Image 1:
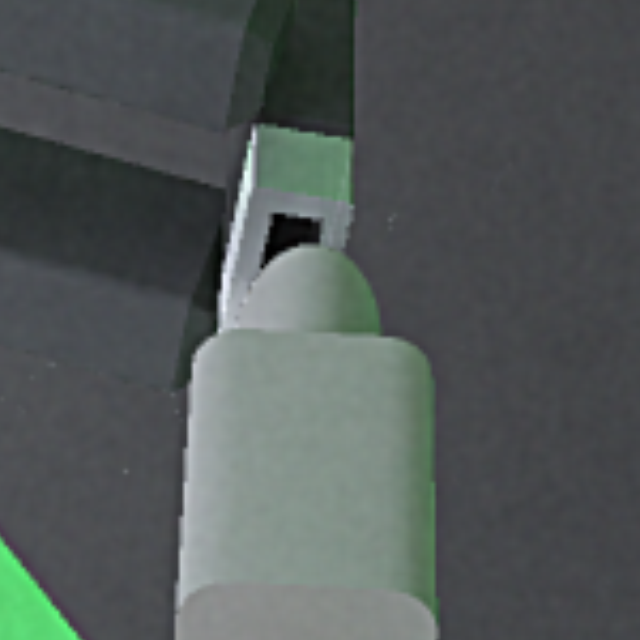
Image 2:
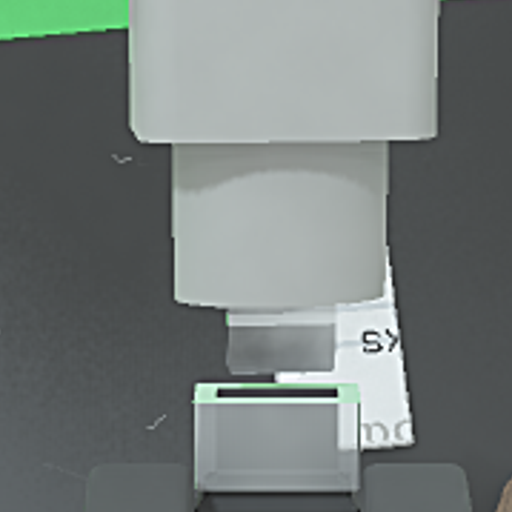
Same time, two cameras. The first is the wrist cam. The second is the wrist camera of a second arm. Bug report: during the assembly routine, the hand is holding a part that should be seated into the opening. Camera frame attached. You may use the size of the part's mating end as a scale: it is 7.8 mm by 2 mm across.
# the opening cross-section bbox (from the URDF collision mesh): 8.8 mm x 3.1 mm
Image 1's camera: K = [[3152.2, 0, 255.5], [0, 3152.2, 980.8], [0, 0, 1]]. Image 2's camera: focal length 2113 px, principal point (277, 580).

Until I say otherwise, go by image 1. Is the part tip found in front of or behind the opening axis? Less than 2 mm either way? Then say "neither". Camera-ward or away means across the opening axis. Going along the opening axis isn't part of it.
neither

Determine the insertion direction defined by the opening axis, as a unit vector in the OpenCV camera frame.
[0.03, -0.74, 0.67]

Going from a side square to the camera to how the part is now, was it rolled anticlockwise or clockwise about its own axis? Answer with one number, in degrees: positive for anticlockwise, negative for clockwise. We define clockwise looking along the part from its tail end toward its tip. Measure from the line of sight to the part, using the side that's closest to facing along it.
-2

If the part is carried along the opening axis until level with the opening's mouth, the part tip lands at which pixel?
(308, 285)

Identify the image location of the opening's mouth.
(284, 278)

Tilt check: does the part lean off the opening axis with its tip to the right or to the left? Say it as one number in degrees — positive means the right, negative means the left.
0

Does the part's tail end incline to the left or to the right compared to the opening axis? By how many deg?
0 degrees

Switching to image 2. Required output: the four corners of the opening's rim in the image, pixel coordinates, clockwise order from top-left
(216, 388), (338, 388), (339, 397), (215, 397)

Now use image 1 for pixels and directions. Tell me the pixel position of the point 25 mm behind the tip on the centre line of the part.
(301, 576)

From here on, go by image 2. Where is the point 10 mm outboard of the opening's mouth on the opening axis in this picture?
(277, 255)

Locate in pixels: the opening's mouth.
(277, 392)

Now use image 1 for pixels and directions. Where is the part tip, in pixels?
(308, 298)

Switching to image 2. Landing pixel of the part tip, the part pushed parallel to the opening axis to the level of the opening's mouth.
(280, 388)

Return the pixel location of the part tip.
(280, 370)

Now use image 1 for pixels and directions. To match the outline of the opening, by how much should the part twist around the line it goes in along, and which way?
Clockwise, 7°.

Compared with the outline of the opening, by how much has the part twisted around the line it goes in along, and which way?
Anticlockwise, 7°.

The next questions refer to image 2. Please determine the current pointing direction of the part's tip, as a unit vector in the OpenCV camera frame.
[0.00, 0.95, 0.32]

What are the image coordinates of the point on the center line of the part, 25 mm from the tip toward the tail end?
(280, 15)

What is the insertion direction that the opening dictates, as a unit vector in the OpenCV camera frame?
[0.00, 0.95, 0.32]

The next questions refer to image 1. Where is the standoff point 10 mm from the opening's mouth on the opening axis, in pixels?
(280, 382)
